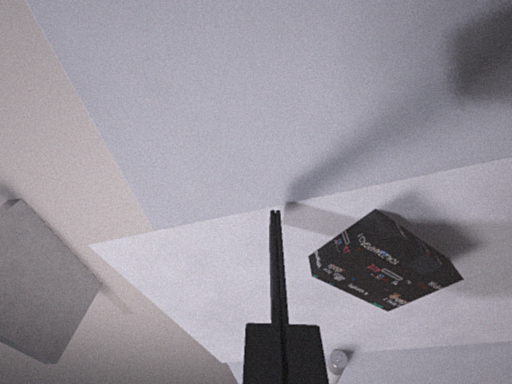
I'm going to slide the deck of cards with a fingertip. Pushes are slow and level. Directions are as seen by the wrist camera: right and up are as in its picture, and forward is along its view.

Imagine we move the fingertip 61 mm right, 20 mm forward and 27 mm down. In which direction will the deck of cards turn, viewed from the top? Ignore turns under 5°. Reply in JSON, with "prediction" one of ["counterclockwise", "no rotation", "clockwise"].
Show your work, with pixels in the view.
The push goes from (274, 221) to (357, 256).
In the view, it goes mostly right.
The center of mass is at (382, 267).
The push's line passes through the center of mass.
Pushing right, through the center of mass, slides it with almost no turn.
Answer: {"prediction": "no rotation"}

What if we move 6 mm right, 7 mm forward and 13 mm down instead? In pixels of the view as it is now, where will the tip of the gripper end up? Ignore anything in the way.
(282, 240)

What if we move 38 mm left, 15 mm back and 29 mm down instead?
(209, 275)

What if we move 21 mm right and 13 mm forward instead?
(303, 219)

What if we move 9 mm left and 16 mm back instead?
(260, 225)

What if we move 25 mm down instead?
(274, 262)
